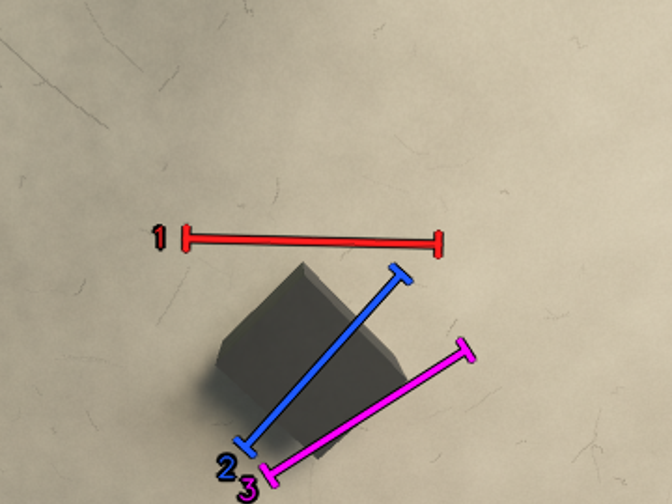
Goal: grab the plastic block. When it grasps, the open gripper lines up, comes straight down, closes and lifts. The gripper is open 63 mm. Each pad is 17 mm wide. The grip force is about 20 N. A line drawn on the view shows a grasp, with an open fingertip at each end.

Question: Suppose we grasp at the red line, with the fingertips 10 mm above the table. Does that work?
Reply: No.
